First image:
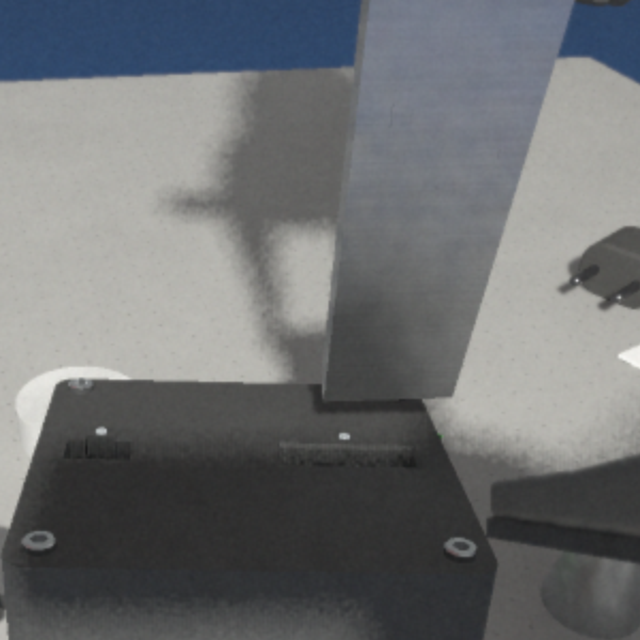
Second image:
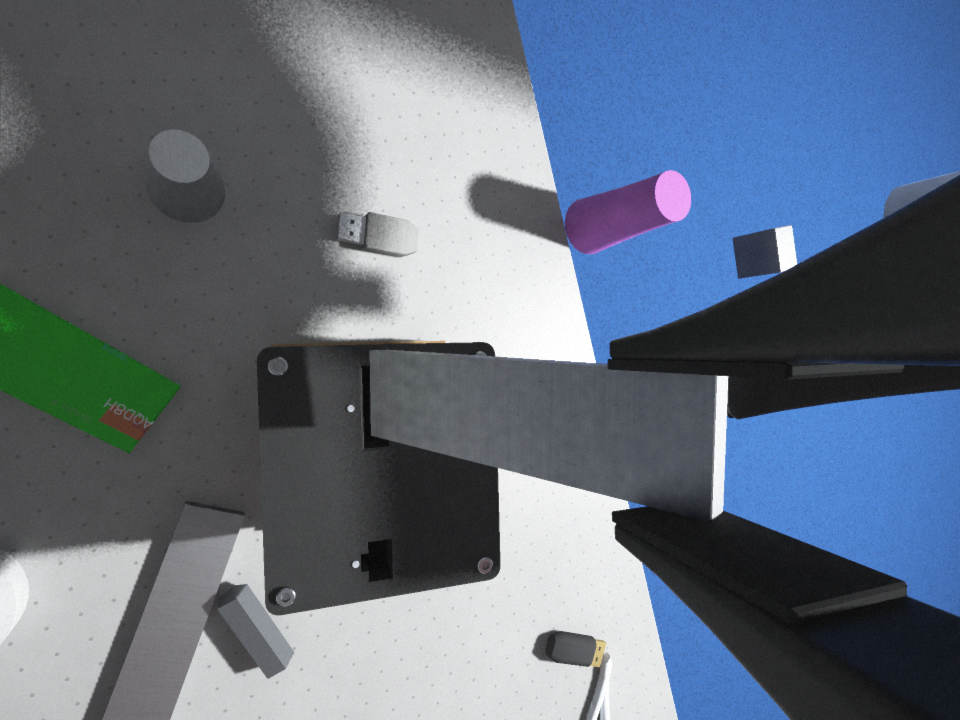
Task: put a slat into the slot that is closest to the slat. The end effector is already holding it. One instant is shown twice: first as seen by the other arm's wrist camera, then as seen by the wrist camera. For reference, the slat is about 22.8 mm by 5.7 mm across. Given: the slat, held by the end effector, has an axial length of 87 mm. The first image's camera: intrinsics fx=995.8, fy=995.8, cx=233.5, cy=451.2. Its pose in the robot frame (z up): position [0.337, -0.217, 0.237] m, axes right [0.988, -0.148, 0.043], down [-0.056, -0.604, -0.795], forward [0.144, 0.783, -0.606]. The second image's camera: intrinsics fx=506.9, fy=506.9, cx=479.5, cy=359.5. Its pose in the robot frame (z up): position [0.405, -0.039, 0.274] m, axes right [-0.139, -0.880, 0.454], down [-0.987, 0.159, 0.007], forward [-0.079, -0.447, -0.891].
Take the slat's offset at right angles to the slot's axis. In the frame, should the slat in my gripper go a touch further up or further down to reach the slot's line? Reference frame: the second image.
down

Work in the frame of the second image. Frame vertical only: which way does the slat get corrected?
Toward the bottom

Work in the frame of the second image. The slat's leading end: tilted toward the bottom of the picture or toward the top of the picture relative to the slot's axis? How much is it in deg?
up, 2.5°

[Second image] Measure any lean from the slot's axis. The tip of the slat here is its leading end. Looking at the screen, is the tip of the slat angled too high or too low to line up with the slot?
Too high

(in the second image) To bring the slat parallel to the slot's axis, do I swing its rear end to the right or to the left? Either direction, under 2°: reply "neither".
left

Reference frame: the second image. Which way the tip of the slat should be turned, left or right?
It should be turned to the right.
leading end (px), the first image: (386, 387)
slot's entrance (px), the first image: (349, 455)
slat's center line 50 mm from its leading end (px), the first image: (430, 172)
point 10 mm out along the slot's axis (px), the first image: (354, 405)
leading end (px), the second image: (378, 392)
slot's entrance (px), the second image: (375, 406)
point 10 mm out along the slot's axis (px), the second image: (379, 410)
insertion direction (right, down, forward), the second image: [-0.30, -0.01, 0.95]
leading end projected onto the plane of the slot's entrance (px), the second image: (373, 388)
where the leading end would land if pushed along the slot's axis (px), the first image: (378, 454)
